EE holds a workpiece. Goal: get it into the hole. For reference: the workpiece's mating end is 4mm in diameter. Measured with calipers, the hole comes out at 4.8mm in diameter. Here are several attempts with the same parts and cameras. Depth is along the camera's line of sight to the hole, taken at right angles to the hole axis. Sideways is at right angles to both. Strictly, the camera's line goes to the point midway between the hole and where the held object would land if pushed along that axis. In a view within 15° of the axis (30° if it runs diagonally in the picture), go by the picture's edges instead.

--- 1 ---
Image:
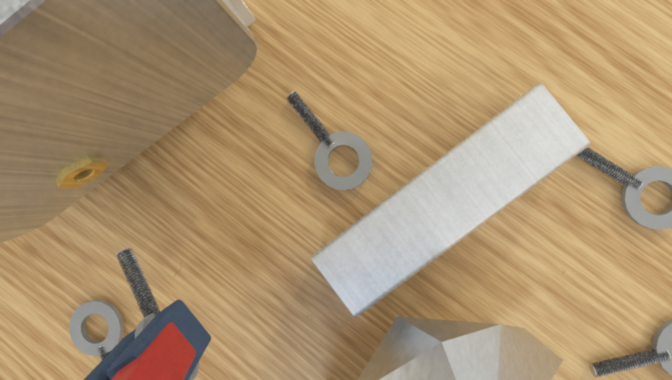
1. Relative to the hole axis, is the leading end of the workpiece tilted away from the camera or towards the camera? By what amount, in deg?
away, 12°
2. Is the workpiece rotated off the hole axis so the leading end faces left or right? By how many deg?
right, 7°
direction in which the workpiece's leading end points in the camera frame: [-0.52, -0.79, 0.31]

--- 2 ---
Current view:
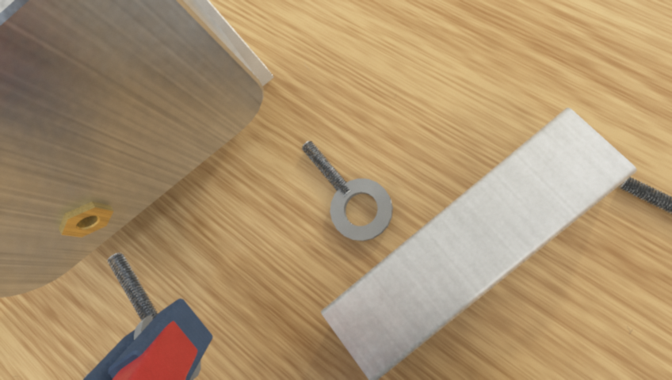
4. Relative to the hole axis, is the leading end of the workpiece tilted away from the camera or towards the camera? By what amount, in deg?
0°
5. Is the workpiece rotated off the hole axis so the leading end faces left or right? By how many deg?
left, 2°
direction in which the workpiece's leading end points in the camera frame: [-0.60, -0.75, 0.28]

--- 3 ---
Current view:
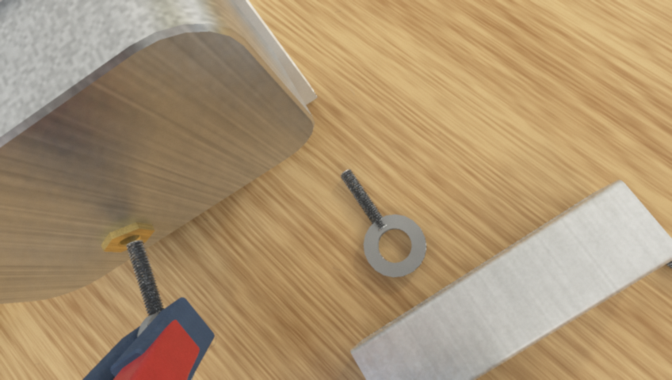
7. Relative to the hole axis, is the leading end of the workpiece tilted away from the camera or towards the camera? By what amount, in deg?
towards, 5°
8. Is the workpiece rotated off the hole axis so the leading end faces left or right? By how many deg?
right, 5°
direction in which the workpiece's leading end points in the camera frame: [-0.39, -0.89, 0.22]

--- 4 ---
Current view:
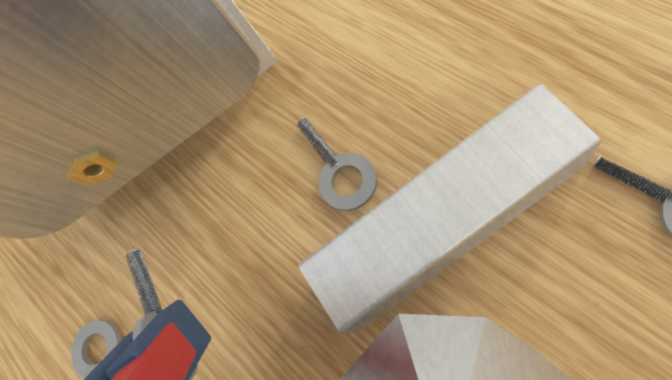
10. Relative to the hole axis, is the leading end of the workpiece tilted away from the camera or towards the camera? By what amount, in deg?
away, 4°
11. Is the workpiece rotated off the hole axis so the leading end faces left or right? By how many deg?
right, 2°
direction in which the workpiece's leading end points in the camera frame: [-0.48, -0.75, 0.45]
